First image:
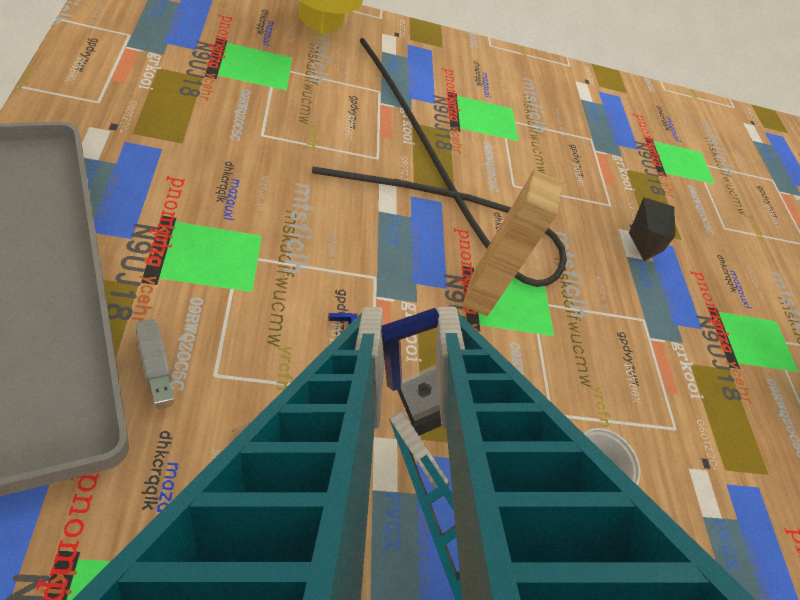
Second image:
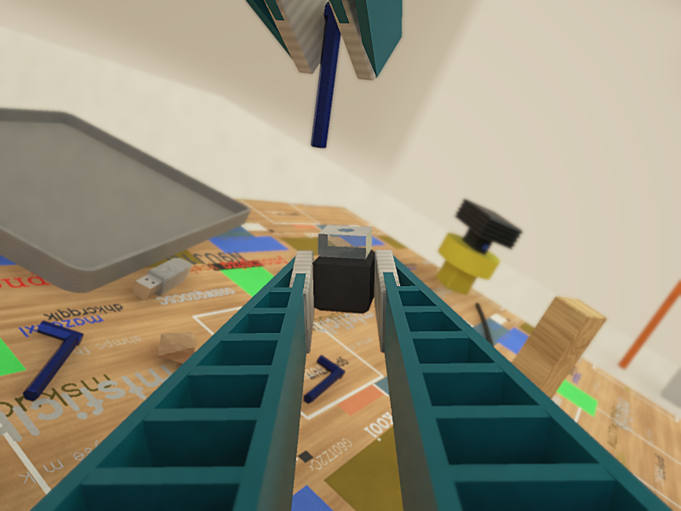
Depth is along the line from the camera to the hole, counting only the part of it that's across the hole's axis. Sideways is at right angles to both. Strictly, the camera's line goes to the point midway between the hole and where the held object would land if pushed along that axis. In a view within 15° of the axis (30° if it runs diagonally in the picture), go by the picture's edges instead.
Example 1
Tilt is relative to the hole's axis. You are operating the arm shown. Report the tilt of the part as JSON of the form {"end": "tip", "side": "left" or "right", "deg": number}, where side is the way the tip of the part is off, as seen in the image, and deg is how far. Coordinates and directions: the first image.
{"end": "tip", "side": "left", "deg": 7.4}

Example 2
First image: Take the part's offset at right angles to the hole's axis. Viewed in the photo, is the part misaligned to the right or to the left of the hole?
Left

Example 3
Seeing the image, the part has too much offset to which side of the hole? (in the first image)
The left

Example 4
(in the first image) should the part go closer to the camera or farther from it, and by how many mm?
farther from the camera, 3 mm

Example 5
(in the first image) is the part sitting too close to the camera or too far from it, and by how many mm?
too close to the camera, 3 mm
